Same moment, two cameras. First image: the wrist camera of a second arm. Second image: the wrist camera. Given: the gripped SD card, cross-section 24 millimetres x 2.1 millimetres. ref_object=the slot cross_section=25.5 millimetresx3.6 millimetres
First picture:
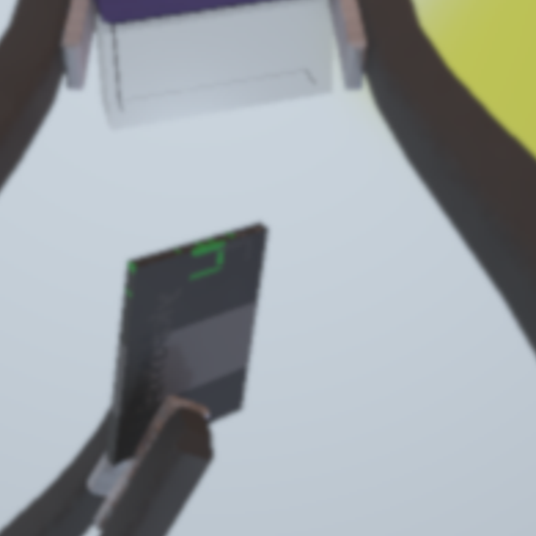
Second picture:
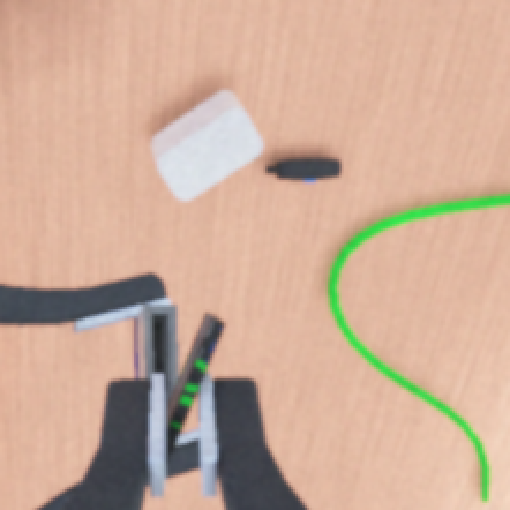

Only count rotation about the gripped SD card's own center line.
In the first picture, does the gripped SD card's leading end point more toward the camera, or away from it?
Toward
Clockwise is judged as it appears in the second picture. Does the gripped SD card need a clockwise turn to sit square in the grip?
No
